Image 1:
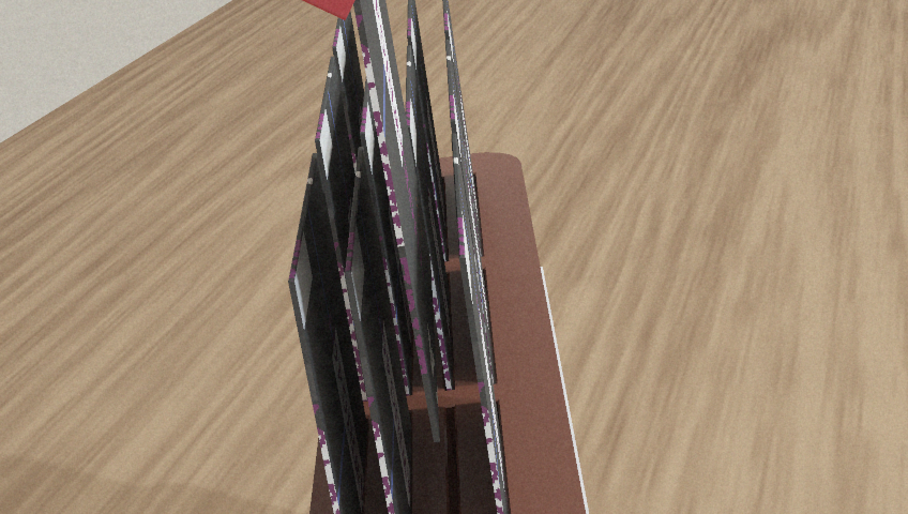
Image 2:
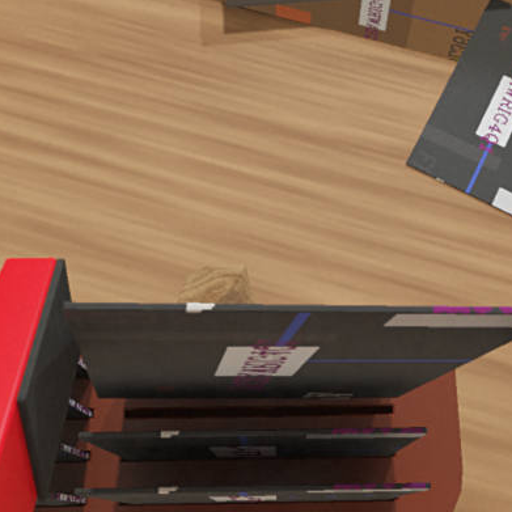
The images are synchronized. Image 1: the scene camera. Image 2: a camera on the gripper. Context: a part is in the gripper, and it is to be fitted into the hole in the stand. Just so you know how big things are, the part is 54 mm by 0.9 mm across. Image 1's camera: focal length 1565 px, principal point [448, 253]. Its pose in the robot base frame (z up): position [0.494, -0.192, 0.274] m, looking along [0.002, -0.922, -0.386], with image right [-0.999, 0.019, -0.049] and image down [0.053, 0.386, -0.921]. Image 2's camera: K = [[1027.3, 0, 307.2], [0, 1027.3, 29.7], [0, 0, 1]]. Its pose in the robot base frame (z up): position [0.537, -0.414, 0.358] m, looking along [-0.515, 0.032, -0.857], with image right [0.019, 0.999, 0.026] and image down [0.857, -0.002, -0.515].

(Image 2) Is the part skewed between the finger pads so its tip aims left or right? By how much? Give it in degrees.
Left, 8°

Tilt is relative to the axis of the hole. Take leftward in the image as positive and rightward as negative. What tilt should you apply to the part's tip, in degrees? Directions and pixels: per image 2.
-6°
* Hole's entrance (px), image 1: [452, 483]
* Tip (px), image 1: [432, 343]
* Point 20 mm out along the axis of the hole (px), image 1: [435, 377]
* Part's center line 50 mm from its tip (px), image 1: [381, 55]
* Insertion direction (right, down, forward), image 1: [0.14, 0.91, 0.38]
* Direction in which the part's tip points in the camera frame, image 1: [0.14, 0.86, 0.48]
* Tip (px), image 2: [249, 396]
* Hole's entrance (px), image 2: [259, 411]
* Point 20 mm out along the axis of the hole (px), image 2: [257, 400]
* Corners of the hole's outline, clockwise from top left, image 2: [128, 409], [389, 405], [389, 413], [127, 417]
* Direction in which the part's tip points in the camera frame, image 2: [-0.14, 0.43, 0.89]
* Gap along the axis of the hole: 25.5 mm
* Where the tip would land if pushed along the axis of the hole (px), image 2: [252, 410]
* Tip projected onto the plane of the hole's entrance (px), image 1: [454, 479]

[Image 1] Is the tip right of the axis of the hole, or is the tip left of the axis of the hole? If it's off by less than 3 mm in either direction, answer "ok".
ok
